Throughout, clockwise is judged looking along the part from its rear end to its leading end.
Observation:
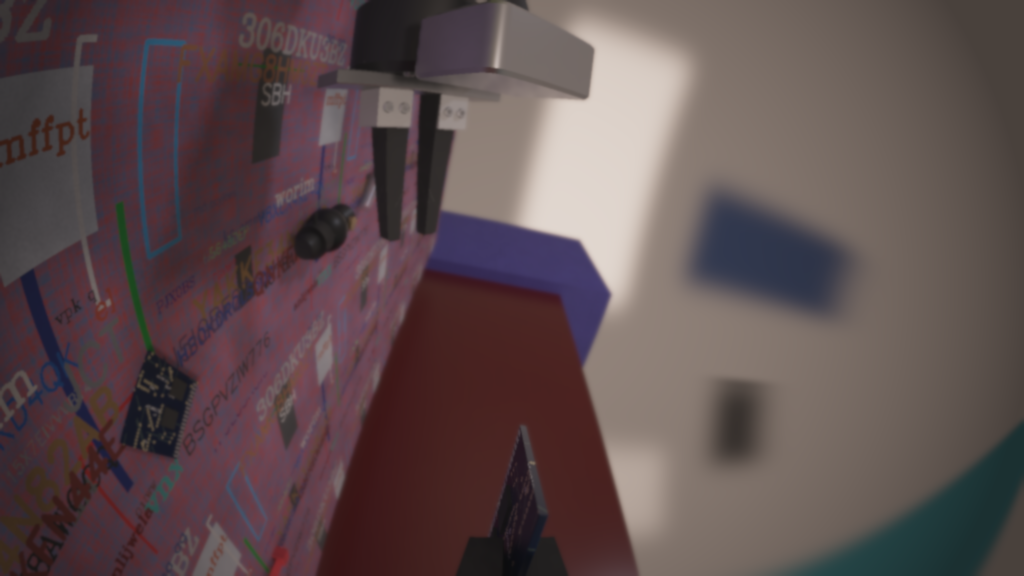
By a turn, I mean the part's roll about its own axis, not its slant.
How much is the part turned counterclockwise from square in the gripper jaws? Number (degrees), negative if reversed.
-14.0
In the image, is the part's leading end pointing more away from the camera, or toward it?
Away
